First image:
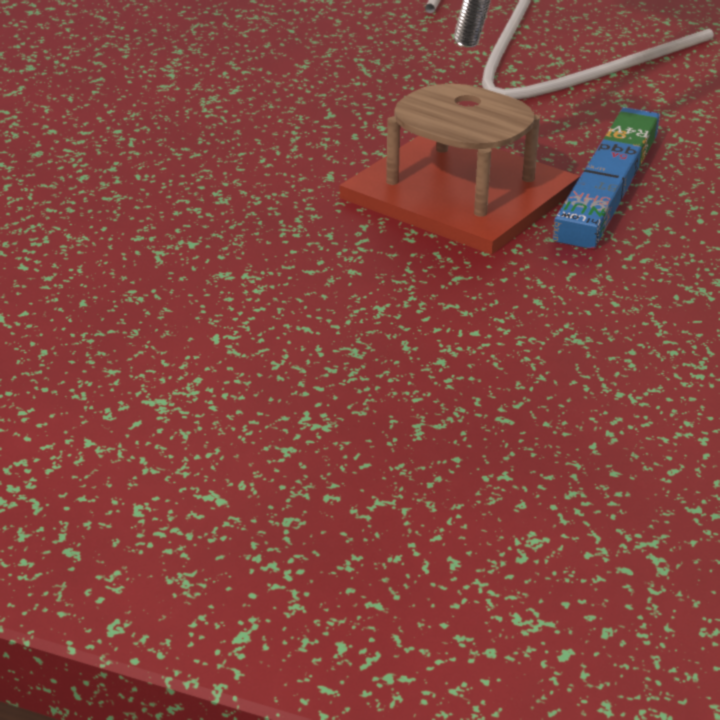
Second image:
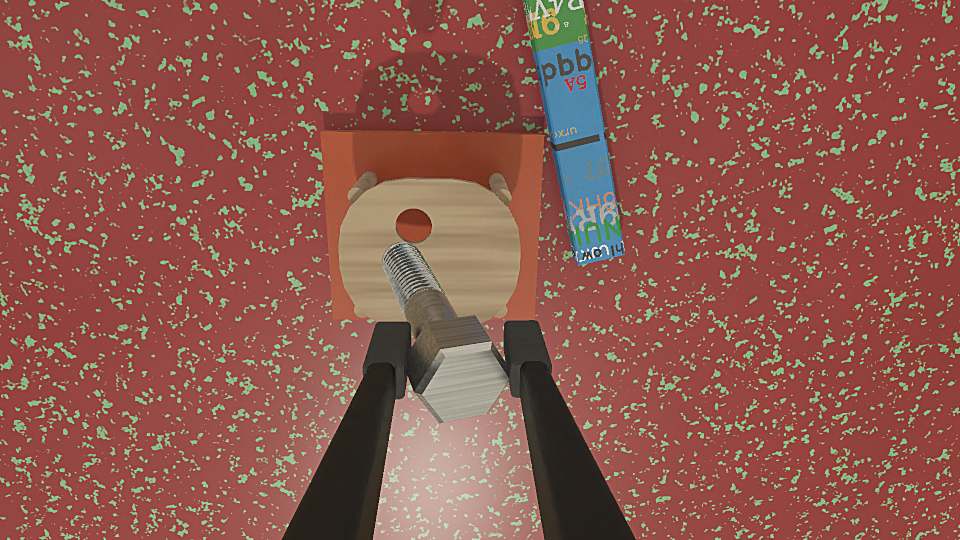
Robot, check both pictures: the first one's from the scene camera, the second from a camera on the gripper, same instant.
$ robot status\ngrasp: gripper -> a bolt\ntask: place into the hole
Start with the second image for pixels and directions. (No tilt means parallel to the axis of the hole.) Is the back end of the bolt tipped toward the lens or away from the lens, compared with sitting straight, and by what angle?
Away from the lens, 2.6°
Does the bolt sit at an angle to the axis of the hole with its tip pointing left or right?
Left
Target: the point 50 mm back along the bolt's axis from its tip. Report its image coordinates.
(463, 379)
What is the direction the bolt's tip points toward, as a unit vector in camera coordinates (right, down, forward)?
[-0.33, -0.43, 0.84]
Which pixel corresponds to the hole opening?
(413, 226)
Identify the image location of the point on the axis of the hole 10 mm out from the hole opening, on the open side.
(411, 235)
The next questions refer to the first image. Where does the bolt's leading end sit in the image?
(466, 39)
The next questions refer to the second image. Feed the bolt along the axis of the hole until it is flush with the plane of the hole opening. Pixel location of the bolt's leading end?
(409, 231)
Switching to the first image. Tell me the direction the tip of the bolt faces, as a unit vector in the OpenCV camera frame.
[-0.17, 0.61, 0.77]
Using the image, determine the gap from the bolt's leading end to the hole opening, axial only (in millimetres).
25.6 mm
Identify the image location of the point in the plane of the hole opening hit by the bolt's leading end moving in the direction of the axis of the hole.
(462, 101)
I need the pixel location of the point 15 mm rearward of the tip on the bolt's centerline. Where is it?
(474, 8)
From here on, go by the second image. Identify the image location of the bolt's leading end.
(401, 259)
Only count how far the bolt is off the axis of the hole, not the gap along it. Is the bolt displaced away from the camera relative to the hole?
Yes
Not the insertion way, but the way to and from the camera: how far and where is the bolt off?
1.9 mm too far from the camera
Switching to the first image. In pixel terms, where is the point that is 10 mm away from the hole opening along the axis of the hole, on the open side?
(469, 77)
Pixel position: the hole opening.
(467, 100)
